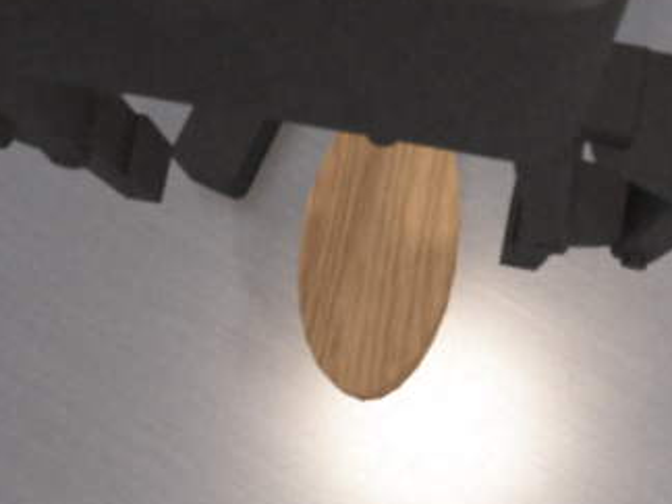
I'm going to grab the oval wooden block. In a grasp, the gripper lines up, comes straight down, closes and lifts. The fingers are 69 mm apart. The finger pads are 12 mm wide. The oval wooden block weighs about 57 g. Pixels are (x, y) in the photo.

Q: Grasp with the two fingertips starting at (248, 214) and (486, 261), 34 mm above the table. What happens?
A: The fingers miss it, and close on air.
